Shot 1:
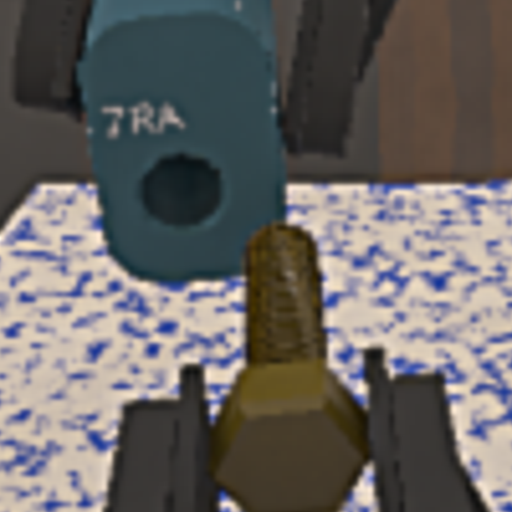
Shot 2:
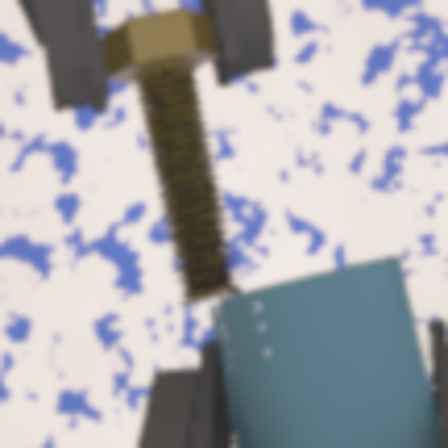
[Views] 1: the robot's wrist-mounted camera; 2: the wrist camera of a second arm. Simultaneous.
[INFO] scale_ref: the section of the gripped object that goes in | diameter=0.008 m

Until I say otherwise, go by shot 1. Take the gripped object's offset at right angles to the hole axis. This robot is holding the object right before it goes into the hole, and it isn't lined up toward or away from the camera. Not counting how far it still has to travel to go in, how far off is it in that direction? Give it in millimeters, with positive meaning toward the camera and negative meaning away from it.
-6.1 mm
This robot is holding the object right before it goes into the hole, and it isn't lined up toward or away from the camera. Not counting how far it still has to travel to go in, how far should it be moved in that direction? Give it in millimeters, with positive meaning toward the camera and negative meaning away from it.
+6.1 mm
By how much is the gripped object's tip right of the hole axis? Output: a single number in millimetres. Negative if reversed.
10.3
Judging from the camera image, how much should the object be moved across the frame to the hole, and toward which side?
10.3 mm toward the left
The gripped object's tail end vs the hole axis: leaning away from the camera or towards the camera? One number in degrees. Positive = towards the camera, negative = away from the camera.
1
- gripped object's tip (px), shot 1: (281, 254)
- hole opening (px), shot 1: (181, 194)
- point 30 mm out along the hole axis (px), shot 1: (165, 379)
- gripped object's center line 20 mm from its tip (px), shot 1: (286, 372)
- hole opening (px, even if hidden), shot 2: (301, 284)
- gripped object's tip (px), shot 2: (211, 299)
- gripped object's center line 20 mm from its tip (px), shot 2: (176, 129)
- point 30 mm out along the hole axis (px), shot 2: (245, 27)
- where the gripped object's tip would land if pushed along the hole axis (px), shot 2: (213, 309)
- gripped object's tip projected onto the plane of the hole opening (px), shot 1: (281, 248)
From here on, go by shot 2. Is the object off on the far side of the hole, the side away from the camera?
Yes
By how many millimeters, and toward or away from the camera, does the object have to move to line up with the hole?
6.2 mm toward the camera.
